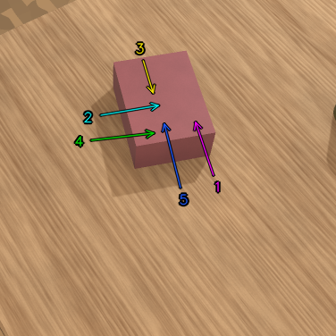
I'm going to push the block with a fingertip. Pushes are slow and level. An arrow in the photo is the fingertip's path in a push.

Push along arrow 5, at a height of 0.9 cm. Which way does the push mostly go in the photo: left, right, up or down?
up

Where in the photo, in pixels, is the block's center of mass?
[161, 108]

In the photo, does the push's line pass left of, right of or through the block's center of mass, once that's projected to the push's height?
Through it

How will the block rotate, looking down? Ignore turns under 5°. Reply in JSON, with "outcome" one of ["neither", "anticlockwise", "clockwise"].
{"outcome": "neither"}
